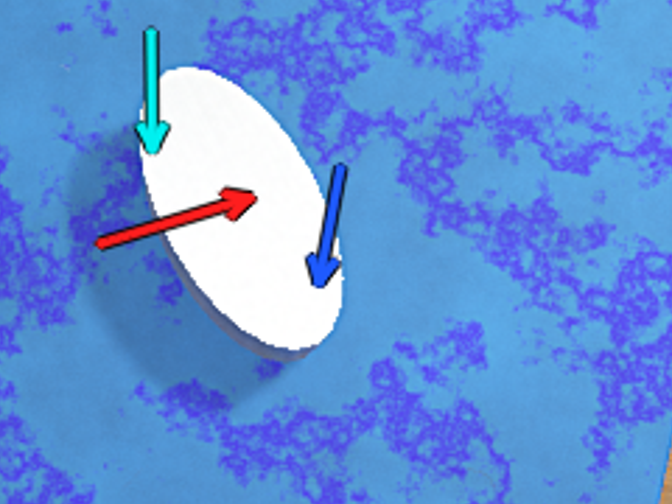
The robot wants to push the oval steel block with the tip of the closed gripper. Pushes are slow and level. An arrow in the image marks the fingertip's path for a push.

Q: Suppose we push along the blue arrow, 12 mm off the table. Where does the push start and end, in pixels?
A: From (340, 168) to (319, 282)

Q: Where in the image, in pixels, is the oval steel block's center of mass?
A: (238, 220)

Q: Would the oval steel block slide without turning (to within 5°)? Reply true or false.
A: false
